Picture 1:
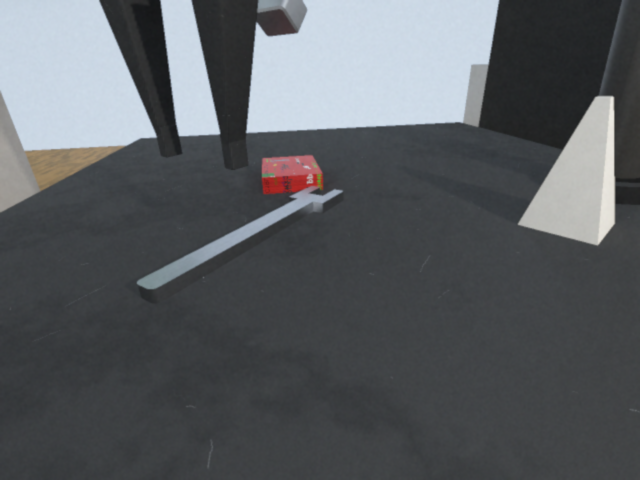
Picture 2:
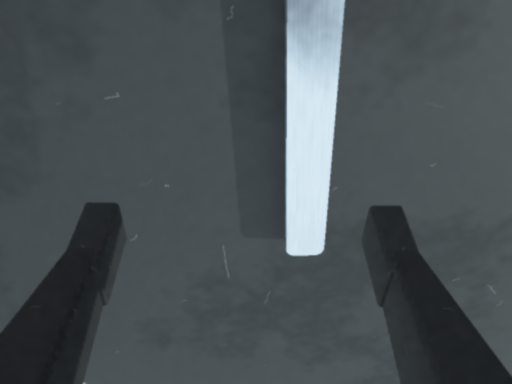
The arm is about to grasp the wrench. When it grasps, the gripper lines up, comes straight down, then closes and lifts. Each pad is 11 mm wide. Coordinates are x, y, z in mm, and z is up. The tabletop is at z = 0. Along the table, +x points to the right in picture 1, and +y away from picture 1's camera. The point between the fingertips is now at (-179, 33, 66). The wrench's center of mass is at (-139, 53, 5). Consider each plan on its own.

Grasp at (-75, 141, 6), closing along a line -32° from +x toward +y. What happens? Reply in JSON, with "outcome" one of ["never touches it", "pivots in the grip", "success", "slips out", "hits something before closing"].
{"outcome": "hits something before closing"}

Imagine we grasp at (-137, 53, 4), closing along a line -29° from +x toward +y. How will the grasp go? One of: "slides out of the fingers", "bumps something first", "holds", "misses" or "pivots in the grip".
holds

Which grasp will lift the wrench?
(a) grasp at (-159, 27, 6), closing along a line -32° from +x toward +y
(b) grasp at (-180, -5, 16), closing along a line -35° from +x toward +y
(a)

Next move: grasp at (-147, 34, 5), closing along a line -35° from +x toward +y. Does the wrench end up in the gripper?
Yes.

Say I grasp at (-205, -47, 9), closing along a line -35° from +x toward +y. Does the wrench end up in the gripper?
No

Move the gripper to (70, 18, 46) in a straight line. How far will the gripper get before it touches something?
All the way

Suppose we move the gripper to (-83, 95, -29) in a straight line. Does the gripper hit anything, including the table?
Yes.

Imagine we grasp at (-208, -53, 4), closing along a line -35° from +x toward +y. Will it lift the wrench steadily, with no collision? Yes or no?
No

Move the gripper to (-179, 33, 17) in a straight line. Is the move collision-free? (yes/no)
yes

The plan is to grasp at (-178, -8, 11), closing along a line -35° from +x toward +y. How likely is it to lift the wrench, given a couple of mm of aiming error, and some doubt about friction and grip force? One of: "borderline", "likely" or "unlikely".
borderline

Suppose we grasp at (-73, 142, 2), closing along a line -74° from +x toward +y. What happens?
A finger catches its edge, and pushes it aside.

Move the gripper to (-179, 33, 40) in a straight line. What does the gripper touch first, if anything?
Nothing
